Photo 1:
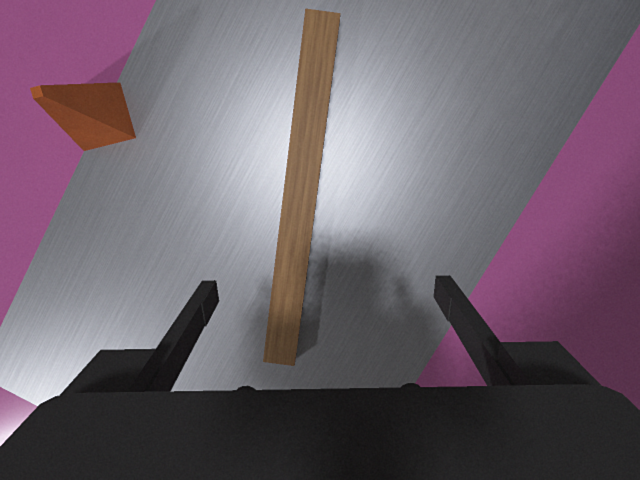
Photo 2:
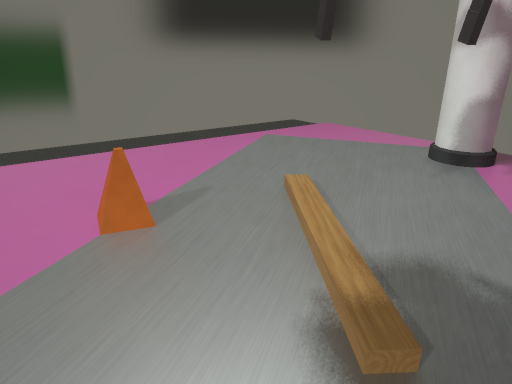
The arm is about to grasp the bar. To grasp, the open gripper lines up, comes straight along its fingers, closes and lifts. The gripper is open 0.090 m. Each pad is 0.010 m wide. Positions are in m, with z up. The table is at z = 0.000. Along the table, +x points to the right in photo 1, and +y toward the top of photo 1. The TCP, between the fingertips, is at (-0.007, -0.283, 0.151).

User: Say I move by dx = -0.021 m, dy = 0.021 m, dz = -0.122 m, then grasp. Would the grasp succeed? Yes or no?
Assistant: No

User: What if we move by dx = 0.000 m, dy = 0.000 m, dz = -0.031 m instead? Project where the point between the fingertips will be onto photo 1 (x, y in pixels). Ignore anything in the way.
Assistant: (325, 273)

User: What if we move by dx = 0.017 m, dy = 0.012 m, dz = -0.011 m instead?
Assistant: (364, 255)

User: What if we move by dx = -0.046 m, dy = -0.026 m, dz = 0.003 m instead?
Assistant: (214, 352)

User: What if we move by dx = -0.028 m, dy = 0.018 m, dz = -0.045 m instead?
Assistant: (273, 236)

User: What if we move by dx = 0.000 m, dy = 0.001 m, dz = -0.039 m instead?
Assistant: (325, 269)

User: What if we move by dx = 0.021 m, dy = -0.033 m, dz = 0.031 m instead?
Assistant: (387, 407)

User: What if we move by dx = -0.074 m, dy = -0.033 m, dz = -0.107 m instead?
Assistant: (223, 297)

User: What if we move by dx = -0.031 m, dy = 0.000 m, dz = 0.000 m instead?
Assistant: (250, 288)
